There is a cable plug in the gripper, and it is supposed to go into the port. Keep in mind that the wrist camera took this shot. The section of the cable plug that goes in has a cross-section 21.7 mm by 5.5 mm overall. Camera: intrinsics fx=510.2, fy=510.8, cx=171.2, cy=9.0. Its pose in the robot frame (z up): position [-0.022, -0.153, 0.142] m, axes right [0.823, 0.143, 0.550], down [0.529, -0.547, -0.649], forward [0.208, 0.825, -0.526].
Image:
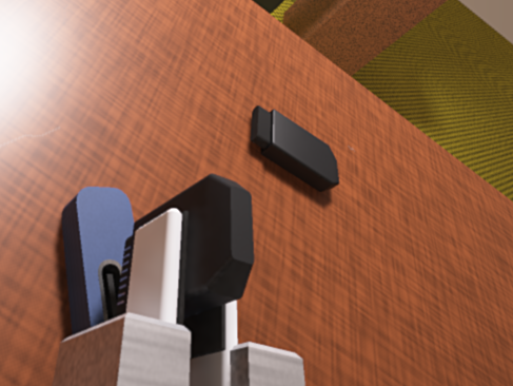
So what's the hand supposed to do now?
Tilt the cable plug's rear end 5.0° toward the top of the picture and 5.8° to the far side, pivoting on its tip. Twist it 16.1° counterclockwise, as seen from its rear end. Shift the cable plug 3.8 mm toward the bottom of the picture and 1.7 mm to the near side. Then slide it straight in.
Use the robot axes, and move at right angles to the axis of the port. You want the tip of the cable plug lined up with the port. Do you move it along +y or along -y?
-y
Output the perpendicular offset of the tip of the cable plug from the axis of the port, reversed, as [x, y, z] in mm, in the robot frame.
[1.8, -3.7, 0.0]
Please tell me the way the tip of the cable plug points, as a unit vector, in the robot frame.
[0.00, 0.13, -0.99]
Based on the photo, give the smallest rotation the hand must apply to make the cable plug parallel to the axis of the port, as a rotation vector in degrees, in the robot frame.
[-8, 0, 0]
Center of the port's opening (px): [116, 307]
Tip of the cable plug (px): [129, 279]
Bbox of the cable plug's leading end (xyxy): [115, 236, 141, 326]
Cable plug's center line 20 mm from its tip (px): [169, 259]
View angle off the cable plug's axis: 30.7°
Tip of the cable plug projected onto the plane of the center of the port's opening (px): [113, 290]
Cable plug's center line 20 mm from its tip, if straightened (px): [170, 248]
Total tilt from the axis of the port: 7.7°
